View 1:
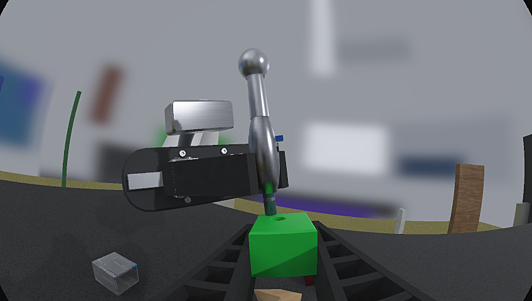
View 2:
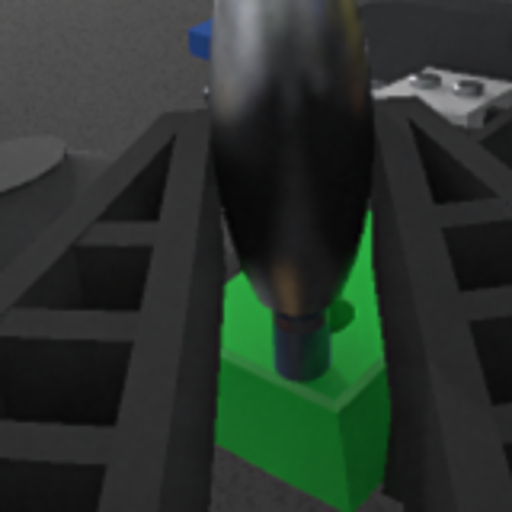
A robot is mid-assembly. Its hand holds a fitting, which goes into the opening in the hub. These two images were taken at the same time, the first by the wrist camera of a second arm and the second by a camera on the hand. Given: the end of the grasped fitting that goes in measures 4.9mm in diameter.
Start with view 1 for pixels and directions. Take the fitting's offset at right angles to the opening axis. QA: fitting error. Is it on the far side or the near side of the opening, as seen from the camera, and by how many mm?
Far side, 6.9 mm
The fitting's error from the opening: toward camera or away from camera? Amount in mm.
Away from camera, 6.9 mm.
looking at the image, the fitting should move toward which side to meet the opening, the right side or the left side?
the right side
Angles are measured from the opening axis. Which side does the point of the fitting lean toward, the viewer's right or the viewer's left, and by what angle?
The viewer's right, 4°
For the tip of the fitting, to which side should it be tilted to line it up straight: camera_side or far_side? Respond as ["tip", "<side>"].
["tip", "camera_side"]
